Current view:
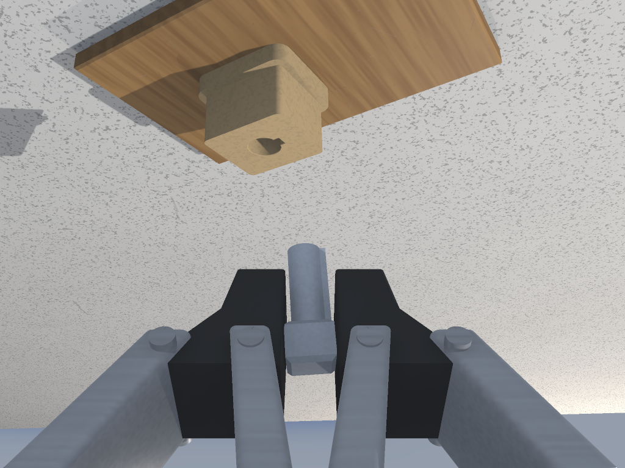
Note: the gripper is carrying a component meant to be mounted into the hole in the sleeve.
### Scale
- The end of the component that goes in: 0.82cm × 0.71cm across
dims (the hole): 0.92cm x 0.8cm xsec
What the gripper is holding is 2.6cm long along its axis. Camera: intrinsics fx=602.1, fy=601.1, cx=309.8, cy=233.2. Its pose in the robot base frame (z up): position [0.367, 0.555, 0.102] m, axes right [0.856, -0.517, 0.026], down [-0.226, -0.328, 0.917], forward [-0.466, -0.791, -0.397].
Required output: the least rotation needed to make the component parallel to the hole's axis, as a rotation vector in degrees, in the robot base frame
[5, -6, 0]
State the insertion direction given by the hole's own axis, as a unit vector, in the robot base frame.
[0.00, 0.00, -1.00]
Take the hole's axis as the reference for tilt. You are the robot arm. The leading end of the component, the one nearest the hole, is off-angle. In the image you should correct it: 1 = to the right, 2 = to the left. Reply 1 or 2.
1
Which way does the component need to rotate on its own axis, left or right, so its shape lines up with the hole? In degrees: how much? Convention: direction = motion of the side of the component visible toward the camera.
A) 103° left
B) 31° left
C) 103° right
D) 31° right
B
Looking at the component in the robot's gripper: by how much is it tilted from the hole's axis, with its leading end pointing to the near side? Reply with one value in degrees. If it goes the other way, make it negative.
-7
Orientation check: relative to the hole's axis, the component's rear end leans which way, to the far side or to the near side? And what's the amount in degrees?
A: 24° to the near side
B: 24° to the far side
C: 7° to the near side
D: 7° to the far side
C
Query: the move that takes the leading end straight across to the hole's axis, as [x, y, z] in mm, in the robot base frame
[-10.3, 0.3, 0.0]
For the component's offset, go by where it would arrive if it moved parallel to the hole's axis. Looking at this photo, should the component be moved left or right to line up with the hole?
It should be moved left.
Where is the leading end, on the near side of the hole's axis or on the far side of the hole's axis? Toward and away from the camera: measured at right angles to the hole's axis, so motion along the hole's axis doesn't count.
Near side
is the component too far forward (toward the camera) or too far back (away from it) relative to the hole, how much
too far forward, 5 mm
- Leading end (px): (303, 251)
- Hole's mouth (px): (264, 147)
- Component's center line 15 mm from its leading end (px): (308, 314)
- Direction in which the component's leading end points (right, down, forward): [-0.07, -0.86, 0.50]
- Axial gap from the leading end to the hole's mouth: 30 mm
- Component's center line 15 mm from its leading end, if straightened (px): (305, 317)
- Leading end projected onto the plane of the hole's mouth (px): (300, 135)
